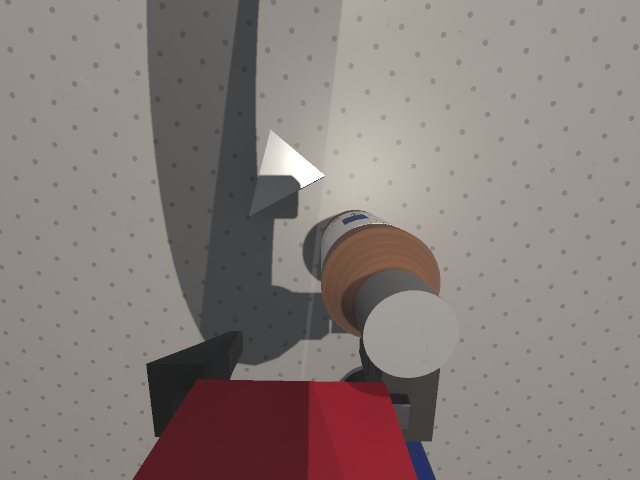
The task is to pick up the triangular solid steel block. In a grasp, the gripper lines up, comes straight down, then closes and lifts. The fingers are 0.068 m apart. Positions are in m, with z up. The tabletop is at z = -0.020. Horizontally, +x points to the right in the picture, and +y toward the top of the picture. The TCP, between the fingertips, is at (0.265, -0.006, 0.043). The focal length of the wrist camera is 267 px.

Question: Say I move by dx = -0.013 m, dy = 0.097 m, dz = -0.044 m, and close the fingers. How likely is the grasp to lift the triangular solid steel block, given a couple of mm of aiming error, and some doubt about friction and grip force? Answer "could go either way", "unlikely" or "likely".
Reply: likely

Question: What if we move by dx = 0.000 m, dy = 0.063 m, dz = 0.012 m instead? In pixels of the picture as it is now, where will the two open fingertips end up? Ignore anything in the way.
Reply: (229, 237) and (366, 239)

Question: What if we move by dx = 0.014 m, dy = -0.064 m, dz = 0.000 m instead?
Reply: (270, 432) and (378, 434)

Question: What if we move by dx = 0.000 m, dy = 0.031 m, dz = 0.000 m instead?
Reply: (240, 290) and (361, 292)

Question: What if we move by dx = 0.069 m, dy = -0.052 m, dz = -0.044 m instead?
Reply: (351, 369) and (438, 370)
